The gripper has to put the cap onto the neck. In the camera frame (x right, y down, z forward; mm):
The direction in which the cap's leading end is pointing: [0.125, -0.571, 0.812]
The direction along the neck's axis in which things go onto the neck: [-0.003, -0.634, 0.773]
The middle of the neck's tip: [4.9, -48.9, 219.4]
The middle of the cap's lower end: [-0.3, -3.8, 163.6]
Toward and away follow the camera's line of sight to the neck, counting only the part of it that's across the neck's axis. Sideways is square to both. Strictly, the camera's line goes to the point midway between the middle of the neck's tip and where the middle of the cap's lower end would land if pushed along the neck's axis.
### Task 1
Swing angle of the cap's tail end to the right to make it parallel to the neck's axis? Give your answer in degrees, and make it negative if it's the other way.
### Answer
7.2
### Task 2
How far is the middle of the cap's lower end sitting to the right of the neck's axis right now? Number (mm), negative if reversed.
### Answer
-5
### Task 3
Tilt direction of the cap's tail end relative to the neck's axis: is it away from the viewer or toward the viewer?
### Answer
toward
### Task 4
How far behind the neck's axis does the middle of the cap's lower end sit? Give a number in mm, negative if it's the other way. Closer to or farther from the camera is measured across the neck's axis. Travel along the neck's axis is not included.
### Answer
-1
